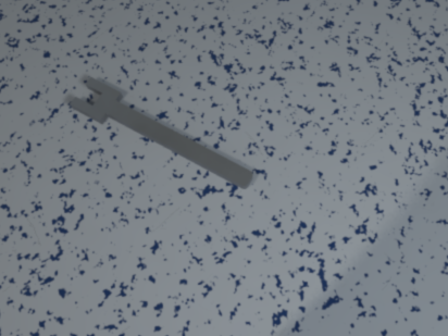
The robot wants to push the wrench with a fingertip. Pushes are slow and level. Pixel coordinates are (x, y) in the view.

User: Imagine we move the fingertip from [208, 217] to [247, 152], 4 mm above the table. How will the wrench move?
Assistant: It slides, and turns counterclockwise by about 20° (seen from above).
